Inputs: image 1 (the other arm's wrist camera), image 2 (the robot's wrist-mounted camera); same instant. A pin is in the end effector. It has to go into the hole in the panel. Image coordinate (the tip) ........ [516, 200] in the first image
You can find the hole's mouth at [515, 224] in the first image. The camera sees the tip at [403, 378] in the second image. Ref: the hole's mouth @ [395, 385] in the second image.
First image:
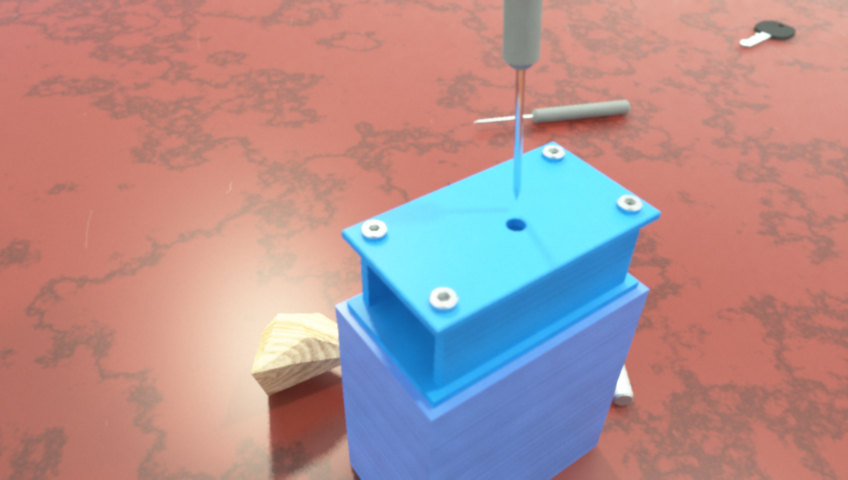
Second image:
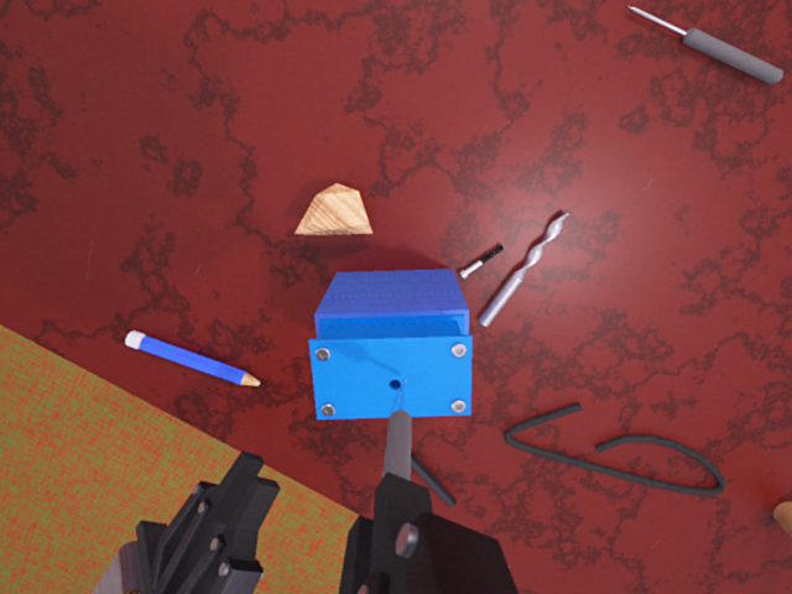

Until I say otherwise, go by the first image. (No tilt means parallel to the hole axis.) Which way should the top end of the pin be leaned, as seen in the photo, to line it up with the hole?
Right

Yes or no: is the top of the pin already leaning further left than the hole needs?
yes

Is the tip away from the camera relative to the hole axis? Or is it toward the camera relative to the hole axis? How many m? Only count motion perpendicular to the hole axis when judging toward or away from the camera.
away, 0.0058 m

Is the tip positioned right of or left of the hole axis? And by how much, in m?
left, 0.0006 m

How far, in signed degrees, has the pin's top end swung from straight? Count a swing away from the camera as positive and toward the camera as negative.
+3°

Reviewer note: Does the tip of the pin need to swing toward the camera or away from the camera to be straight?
The tip needs to swing 3° away from the camera.
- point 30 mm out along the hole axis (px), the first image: [531, 111]
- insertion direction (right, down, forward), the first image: [-0.02, 0.75, 0.66]
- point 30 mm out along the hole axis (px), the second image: [393, 426]
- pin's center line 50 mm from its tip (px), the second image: [398, 443]
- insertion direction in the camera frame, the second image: [-0.01, -0.31, 0.95]
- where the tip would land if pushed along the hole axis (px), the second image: [403, 375]
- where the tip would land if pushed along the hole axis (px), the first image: [515, 209]
